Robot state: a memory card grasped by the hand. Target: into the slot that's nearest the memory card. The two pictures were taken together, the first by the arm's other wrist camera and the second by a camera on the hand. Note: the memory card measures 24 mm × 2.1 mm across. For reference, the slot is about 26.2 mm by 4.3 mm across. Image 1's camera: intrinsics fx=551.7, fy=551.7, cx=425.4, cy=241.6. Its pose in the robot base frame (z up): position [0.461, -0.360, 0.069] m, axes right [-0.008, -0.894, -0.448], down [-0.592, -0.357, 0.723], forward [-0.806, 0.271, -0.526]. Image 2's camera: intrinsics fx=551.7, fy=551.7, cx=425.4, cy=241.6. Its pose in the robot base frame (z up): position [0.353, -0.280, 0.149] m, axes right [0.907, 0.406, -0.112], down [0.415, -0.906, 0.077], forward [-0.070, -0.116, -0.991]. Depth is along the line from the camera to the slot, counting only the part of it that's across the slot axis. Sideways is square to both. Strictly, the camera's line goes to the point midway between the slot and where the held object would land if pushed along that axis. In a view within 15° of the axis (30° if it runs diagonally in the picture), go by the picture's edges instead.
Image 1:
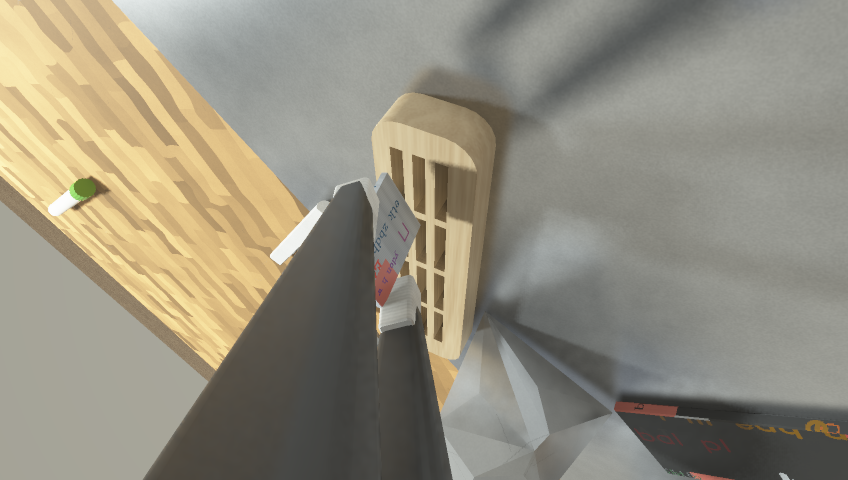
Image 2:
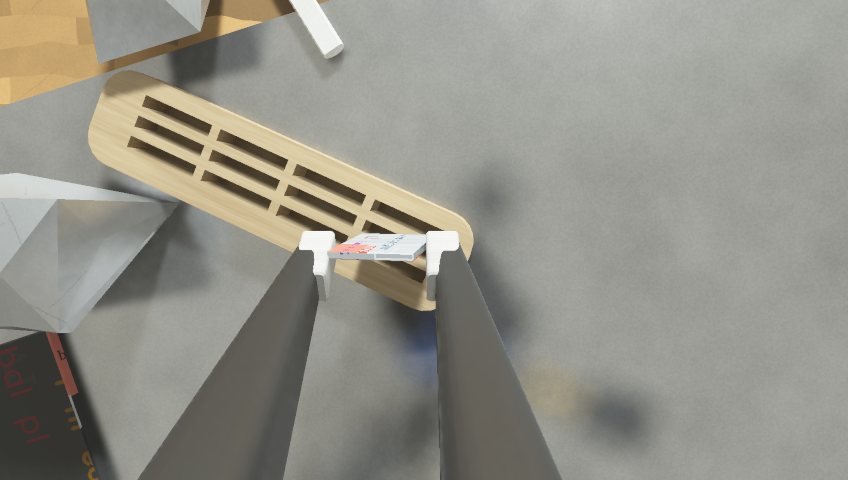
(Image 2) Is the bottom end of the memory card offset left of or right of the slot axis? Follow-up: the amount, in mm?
right, 1.0 mm
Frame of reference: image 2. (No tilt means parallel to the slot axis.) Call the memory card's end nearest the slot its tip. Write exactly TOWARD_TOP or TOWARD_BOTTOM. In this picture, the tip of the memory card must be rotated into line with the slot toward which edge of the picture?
TOWARD_BOTTOM
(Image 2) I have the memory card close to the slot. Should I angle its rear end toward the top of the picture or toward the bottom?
Top
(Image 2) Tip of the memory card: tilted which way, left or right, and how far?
5° to the right
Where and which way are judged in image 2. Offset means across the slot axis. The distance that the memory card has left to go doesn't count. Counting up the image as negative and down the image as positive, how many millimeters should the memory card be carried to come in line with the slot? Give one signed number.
+2.0 mm
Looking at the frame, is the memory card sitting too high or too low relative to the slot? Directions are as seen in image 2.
Too high
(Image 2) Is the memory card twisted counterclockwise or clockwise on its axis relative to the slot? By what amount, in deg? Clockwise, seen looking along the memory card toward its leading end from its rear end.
counterclockwise, 24 deg
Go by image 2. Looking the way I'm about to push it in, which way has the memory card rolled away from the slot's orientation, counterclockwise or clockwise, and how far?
Counterclockwise, 24°.
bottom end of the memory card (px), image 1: (402, 199)
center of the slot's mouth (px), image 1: (419, 186)
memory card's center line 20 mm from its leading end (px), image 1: (377, 250)
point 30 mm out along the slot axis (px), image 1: (371, 256)
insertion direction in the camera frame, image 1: [0.45, -0.72, 0.53]
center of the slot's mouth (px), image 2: (398, 241)
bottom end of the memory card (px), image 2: (397, 237)
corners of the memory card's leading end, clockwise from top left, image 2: (362, 233), (434, 234), (434, 241), (362, 239)
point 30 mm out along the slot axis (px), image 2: (381, 249)
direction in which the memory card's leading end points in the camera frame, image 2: [0.19, -0.17, 0.97]
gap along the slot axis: 7.2 mm
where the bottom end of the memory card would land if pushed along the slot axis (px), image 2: (401, 235)
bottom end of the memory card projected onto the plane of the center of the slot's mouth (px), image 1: (413, 183)
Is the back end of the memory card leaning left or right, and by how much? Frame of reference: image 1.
Right, 7°
